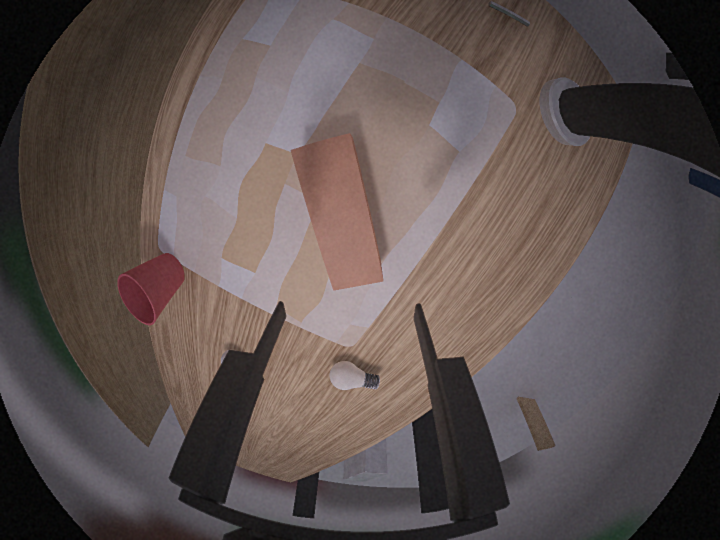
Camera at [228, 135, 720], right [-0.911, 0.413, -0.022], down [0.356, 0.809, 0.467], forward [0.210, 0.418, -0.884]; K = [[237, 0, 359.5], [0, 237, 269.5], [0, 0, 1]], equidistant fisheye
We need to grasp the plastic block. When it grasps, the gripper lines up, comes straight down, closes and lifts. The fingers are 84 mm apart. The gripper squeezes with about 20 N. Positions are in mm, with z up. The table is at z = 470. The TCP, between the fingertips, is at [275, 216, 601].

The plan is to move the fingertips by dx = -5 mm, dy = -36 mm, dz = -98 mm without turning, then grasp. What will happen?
It's held firmly, and lifts cleanly.

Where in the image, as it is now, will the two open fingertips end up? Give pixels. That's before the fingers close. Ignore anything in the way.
[300, 217] and [388, 216]

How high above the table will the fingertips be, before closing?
33 mm
